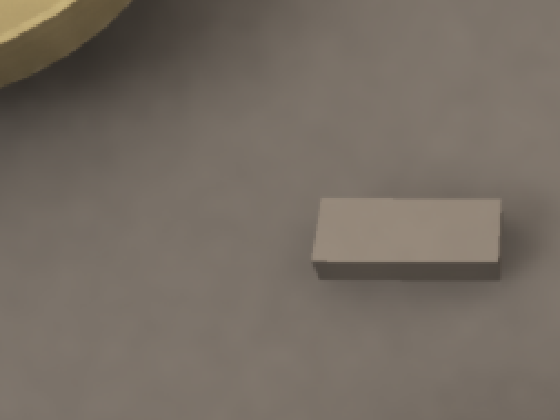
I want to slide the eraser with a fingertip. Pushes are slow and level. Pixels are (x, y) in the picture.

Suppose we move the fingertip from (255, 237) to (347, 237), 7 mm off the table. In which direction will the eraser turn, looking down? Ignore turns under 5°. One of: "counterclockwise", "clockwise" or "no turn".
no turn
